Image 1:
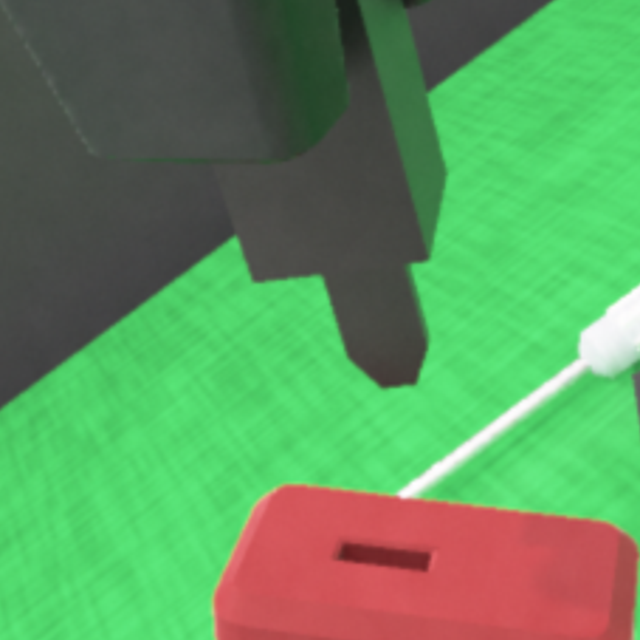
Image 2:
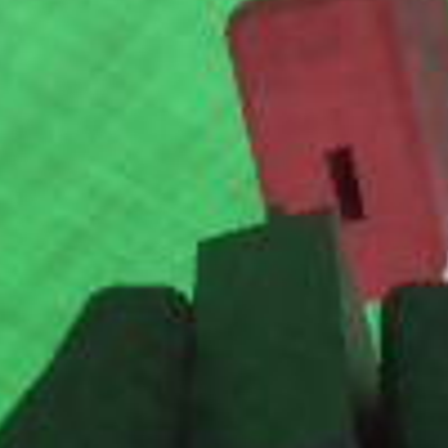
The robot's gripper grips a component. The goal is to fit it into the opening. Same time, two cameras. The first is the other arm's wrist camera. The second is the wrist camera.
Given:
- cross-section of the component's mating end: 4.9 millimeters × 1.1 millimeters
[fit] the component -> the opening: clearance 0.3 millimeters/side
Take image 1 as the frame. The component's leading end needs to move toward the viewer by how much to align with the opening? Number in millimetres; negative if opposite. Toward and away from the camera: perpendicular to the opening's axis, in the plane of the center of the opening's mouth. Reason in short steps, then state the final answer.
Image 1: leading end at (399, 384), opening at (384, 553)
Image 2: leading end at (284, 219), opening at (345, 185)
Let g be the gap along the axis, d the offset away from image 1's camera, and s the offset to the right in image 1
s ≈ 1.0 mm
In image 1 it looks 9.5 mm out along the axis: 0.78 g + 0.63 d = 9.5
In image 2 it looks -2.7 mm across the axis (right is positive): -0.62 d - 0.78 s = -2.7
Solving: g = 9.7 mm, d = 3.1 mm
Answer: 3.1
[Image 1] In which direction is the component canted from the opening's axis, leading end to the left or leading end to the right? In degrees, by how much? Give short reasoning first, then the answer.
Leading end at (399, 384)
10 mm back along its center line: (358, 245)
If it were straight, that would be at (398, 234)
The difference has a component of 39.7 px to the left
At about 17.66 px/mm, that's 39.7 / 17.66 = 2.2 mm
Its tail end leans asin(2.2 / 10) = 13° that way, so its leading end points to the right
Answer: Right, 13 degrees
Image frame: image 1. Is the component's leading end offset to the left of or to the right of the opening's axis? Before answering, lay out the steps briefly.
Leading end at (399, 384), opening at (384, 553)
Gap along the axis ≈ 9.8 mm
Pushed straight in, it lands at (401, 520)
Its miss has a component of 16.8 px to the right
Scale that way ≈ 16.47 px/mm
Offset = 16.8 / 16.47 = 1.0 mm
Answer: Right
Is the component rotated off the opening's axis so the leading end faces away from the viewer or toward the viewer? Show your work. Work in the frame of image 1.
If it were straight, the component would be seen about 57° from end-on
It's seen about 54° from end-on
Its tail end leans 57 - 54 = 3° toward the viewer, so its leading end points away from the viewer
Answer: Away
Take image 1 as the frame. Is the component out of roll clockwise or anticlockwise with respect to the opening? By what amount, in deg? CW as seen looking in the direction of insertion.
Anticlockwise, 3 degrees
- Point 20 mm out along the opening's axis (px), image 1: (380, 257)
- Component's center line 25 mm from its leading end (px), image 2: (290, 398)
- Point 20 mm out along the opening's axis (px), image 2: (310, 253)
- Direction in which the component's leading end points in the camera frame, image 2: [-0.01, -0.29, 0.96]
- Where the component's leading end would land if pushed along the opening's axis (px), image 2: (303, 188)
